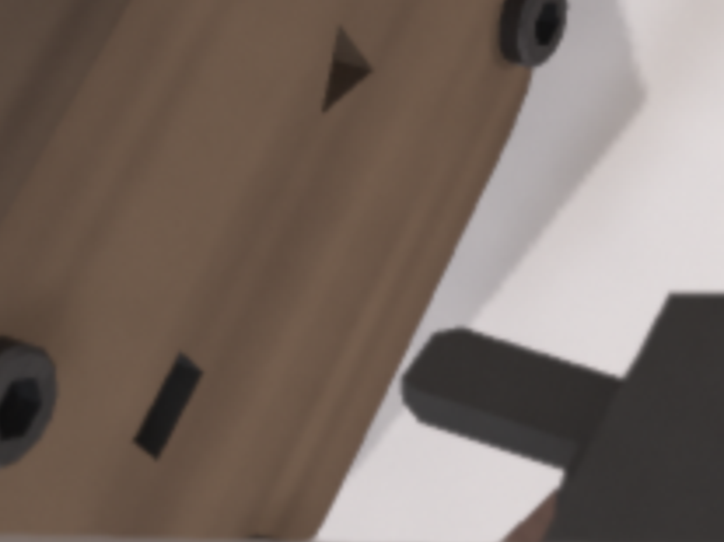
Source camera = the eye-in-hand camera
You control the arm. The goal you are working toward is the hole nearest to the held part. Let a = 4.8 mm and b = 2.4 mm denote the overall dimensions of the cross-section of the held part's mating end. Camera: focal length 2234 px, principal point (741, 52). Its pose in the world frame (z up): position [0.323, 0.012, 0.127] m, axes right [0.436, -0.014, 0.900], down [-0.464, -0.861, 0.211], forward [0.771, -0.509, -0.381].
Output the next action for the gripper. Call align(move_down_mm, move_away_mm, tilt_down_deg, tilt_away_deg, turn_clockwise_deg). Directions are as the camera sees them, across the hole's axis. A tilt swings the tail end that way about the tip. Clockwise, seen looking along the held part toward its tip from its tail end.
align(5.9, 4.4, 0, -6, -25)
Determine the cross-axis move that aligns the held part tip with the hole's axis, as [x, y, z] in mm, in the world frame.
[-1.2, -7.2, 0.0]
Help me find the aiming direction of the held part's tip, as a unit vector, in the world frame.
[-0.07, 0.08, -0.99]
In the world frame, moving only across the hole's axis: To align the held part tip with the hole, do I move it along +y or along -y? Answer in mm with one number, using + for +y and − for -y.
-7
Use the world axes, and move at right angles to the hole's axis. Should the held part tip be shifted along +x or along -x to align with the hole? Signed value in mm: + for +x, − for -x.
-1
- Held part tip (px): (417, 366)
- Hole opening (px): (168, 406)
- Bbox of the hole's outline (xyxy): [131, 350, 204, 461]
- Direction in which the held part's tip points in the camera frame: [-0.93, -0.25, 0.28]
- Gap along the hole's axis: 16 mm
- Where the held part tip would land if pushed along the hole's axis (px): (162, 287)
